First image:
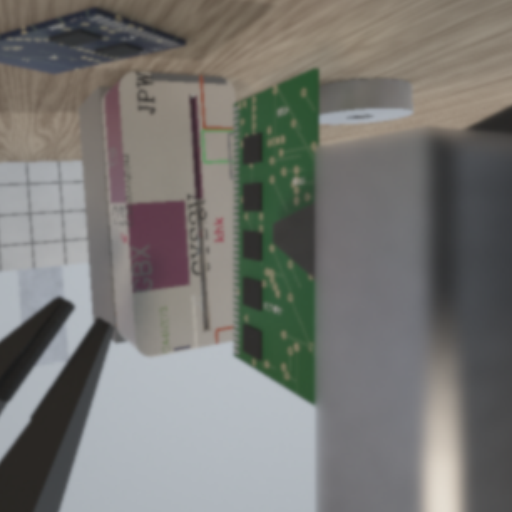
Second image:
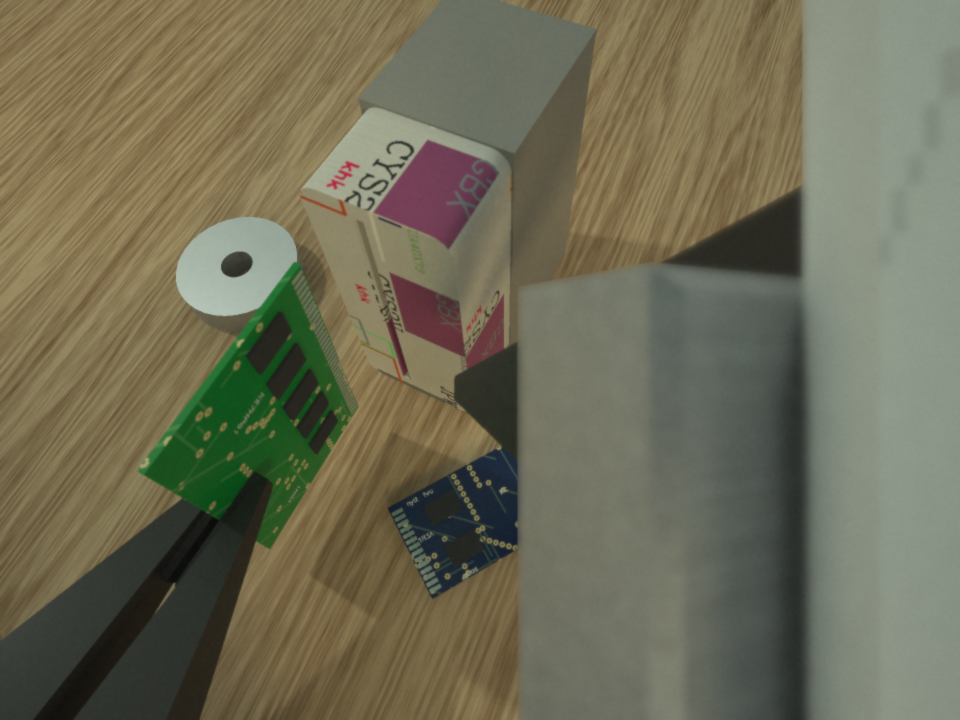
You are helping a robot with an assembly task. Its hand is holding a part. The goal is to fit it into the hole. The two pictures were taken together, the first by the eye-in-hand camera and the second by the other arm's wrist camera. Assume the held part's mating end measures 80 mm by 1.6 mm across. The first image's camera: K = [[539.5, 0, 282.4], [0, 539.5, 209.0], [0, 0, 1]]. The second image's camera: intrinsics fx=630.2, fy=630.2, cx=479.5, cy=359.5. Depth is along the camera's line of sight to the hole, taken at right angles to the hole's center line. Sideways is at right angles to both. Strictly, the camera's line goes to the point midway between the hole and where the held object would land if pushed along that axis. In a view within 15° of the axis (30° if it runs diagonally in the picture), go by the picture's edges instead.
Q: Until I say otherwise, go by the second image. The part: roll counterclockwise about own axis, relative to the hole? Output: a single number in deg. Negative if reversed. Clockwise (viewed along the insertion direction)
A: -4

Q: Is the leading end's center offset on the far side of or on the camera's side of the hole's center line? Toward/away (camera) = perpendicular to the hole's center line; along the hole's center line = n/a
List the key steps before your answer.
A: The second image: leading end at (333, 349), hole at (387, 315)
The first image: leading end at (235, 229), hole at (200, 213)
Let g be the gap along the axis, d the offset away from the second image's camera, and s the offset to the right in the second image
s ≈ -6.7 mm
In the second image it looks 15.4 mm out along the axis: 0.93 g + 0.38 d + 0.01 s = 15.4
In the first image it looks 4.9 mm across the axis (down is positive): -0.93 d - 0.36 s = 4.9
Solving: g = 17.7 mm, d = -2.7 mm
Answer: camera's side

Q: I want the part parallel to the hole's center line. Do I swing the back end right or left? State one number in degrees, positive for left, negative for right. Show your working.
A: Leading end at (333, 349)
30 mm back along its center line: (268, 446)
If it were straight, that would be at (266, 445)
The difference has a component of 2.5 px right
At about 4.16 px/mm, that's 2.5 / 4.16 = 0.6 mm
Its back end leans asin(0.6 / 30) = 1° that way, so its leading end points left
Answer: 1
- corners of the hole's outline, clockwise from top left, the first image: (190, 100), (196, 100), (209, 325), (204, 326)
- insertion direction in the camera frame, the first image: [-0.49, 0.00, 0.87]
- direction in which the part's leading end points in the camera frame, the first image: [-0.47, 0.00, 0.88]
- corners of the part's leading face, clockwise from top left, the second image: (296, 266), (302, 269), (358, 404), (353, 402)
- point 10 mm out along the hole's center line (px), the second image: (368, 343)
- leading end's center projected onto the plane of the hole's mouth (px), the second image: (369, 298)
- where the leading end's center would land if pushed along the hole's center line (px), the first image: (214, 228)

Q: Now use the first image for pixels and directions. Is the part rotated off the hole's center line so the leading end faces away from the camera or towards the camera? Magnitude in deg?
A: away, 1°

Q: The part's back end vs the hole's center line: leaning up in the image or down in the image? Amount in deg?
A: 0°
